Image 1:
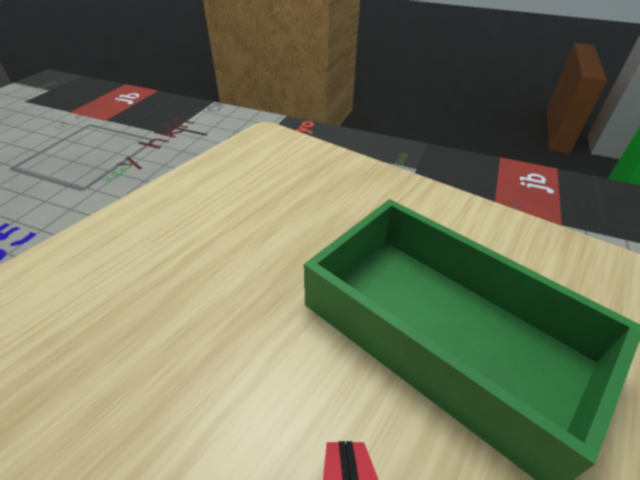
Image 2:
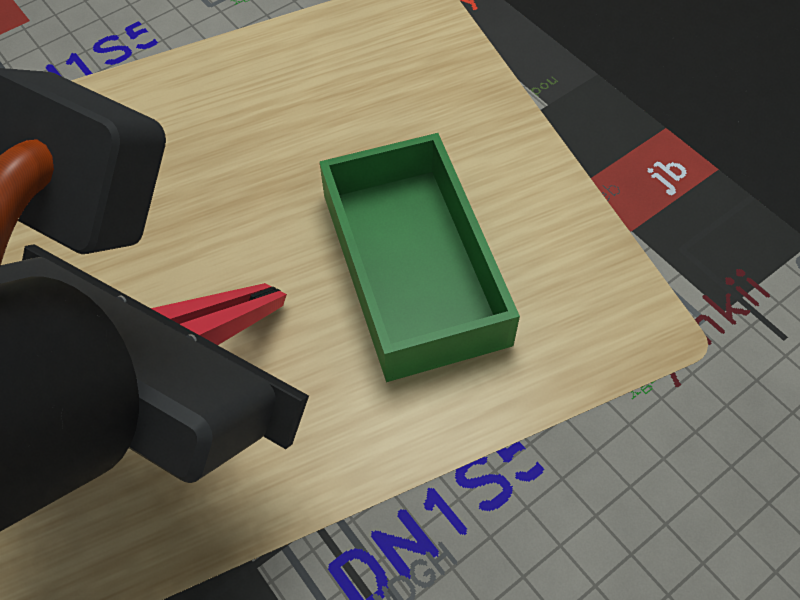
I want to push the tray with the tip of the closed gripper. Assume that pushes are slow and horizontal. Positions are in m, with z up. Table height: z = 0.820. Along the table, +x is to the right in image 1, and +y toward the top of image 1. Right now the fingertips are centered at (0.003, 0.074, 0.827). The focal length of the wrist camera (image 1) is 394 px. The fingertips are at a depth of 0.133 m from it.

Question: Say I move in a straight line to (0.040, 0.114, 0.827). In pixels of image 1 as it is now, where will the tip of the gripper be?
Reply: (430, 346)

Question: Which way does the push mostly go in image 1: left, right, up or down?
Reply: up

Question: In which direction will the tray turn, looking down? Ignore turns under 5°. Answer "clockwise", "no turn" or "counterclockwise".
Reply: no turn
